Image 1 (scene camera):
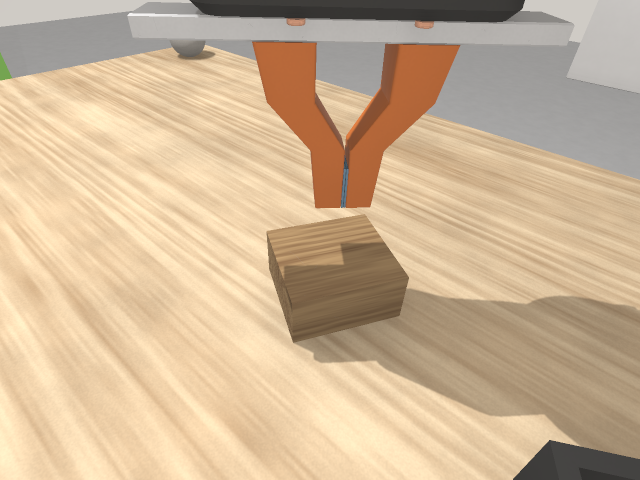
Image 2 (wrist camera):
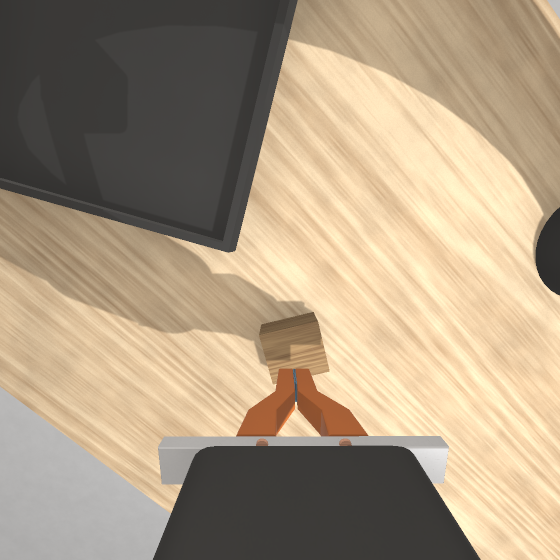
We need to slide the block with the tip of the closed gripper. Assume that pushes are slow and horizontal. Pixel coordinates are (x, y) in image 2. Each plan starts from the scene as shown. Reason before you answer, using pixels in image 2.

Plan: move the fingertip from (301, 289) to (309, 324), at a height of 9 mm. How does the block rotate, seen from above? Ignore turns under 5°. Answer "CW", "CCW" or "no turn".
Center of mass: (293, 346)
Looking along the push, its line passes 17 mm left of the center of mass.
Pushing on the left turns it clockwise.
Answer: CW

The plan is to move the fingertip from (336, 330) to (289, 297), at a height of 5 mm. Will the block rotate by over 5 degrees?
Center of mass: (293, 346)
Looking along the push, its line passes 31 mm right of the center of mass.
Pushing on the right turns it counterclockwise.
Answer: Yes.
